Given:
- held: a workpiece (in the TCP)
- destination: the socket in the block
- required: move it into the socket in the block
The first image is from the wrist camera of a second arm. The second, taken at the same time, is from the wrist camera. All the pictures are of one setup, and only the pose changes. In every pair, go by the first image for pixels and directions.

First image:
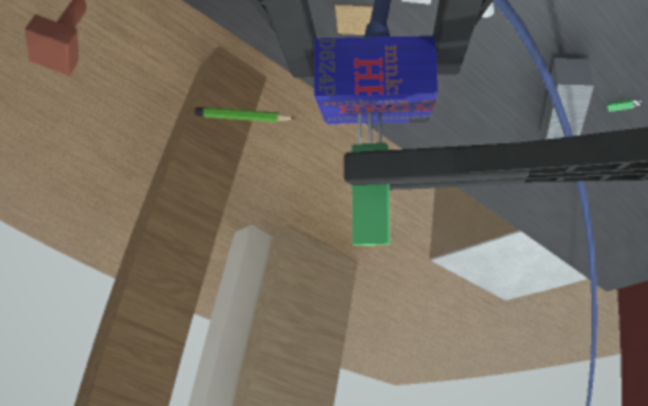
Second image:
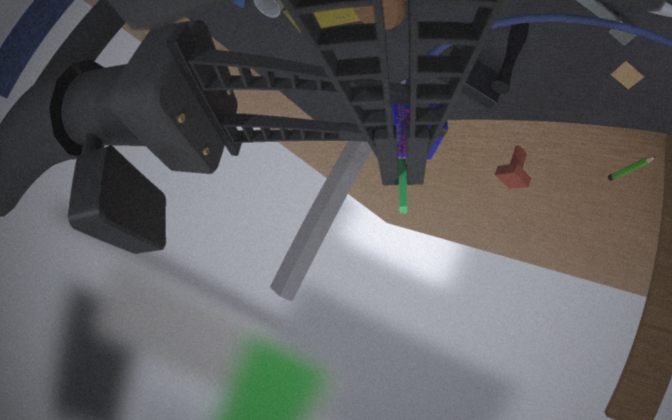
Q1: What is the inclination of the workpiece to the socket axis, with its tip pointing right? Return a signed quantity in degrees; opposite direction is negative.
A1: 0
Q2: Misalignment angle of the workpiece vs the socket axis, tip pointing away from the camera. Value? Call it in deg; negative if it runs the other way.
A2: 0
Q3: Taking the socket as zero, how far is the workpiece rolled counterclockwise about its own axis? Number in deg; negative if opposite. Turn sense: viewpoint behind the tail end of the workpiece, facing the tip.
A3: 11
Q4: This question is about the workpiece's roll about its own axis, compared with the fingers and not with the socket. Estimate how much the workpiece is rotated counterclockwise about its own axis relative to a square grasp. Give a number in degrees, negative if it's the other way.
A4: 0

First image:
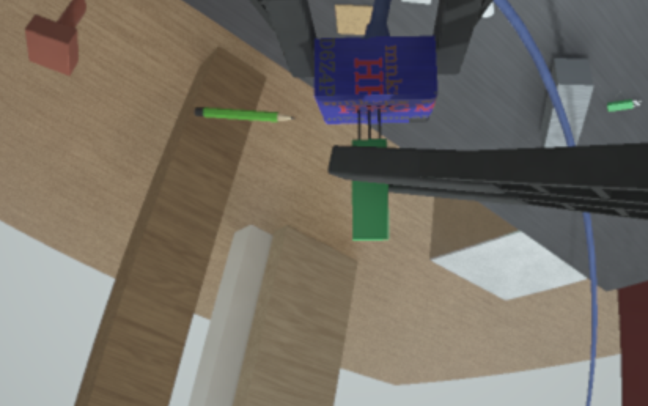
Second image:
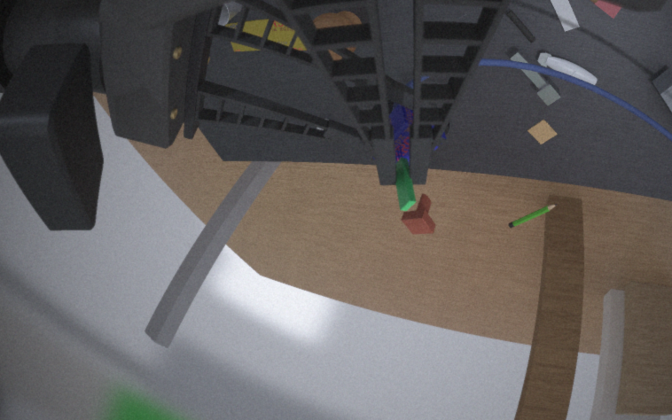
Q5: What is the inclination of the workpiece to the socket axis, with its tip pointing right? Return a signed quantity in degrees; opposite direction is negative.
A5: 0
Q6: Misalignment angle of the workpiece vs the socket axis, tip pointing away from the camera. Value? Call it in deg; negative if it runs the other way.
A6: -1
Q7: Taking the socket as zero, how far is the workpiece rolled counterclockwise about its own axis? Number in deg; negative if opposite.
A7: 6
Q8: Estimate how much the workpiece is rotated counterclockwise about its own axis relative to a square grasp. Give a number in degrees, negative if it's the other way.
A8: -29

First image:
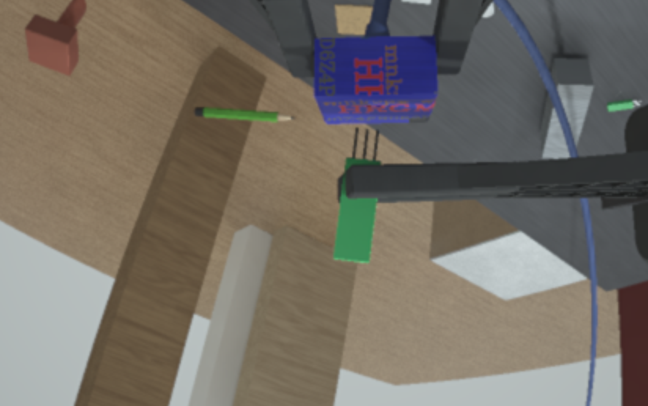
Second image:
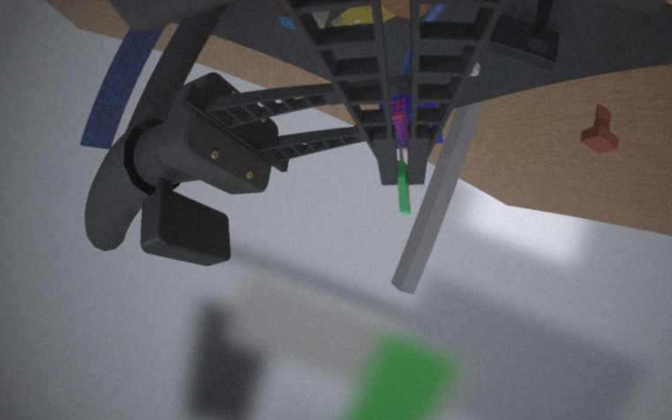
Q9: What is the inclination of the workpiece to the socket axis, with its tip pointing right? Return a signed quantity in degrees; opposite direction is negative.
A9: 7
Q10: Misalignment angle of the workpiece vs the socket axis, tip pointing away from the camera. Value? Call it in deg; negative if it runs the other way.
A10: 0
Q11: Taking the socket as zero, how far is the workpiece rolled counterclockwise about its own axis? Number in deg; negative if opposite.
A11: 0
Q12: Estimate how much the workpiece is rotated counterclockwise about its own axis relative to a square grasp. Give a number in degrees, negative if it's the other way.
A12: 13

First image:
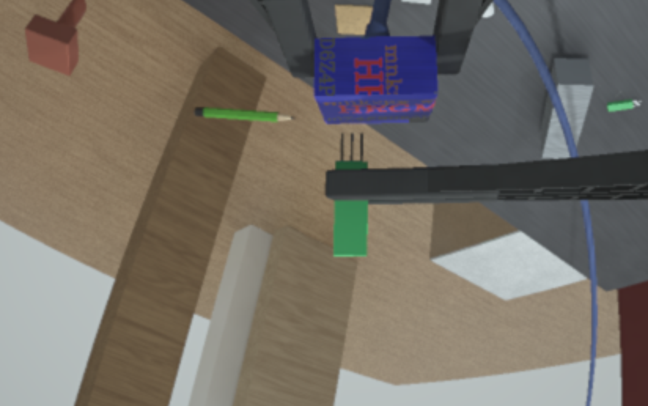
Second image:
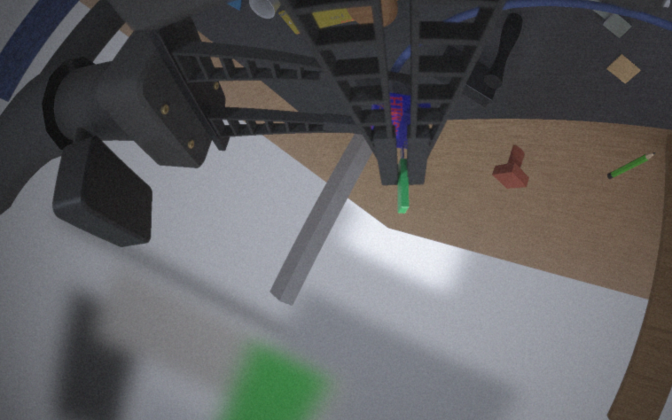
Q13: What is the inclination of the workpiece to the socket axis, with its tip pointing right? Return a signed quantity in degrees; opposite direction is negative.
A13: 1
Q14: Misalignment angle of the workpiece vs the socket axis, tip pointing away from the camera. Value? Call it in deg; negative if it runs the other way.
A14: 0
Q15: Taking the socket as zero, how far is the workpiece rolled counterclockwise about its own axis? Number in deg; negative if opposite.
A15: -1
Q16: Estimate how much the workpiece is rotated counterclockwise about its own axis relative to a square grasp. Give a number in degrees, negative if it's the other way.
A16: -12

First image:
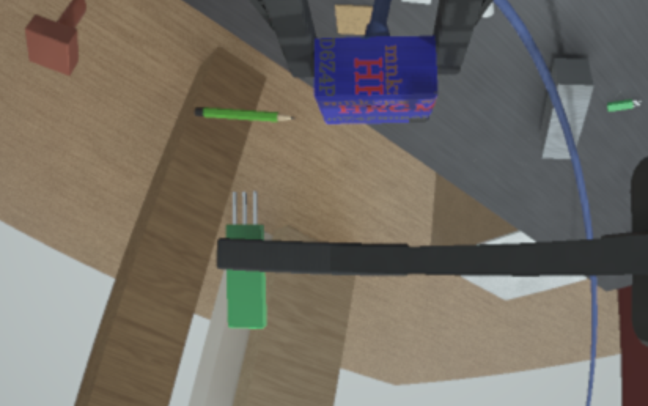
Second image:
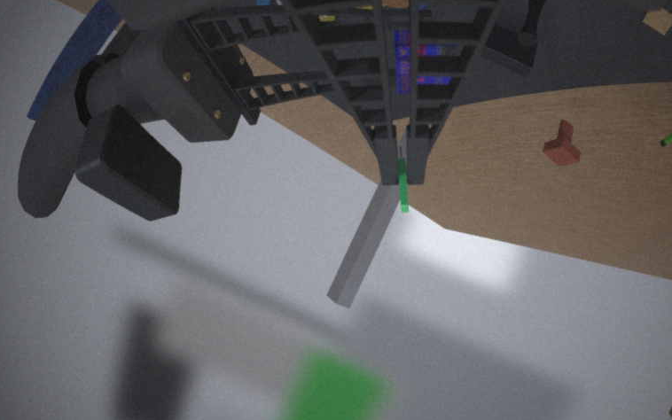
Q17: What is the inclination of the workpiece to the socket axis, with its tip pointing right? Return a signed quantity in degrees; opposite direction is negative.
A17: -2
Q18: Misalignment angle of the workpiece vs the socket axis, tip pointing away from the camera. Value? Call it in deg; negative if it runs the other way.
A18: -2
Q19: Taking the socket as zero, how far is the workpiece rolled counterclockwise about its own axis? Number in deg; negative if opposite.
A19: 2
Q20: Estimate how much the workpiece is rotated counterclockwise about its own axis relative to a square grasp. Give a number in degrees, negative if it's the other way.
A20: 2
